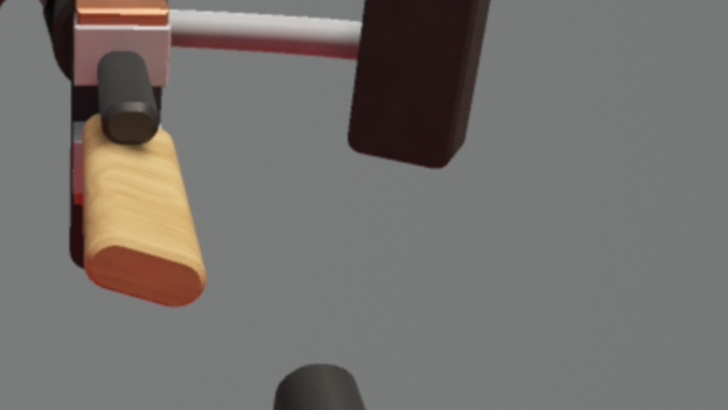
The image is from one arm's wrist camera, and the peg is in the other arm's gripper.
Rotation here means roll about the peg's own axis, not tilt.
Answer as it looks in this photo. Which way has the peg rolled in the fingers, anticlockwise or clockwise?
Clockwise
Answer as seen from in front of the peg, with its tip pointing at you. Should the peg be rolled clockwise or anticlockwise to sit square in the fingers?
Anticlockwise
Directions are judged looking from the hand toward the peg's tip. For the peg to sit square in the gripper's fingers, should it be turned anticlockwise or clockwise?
Clockwise
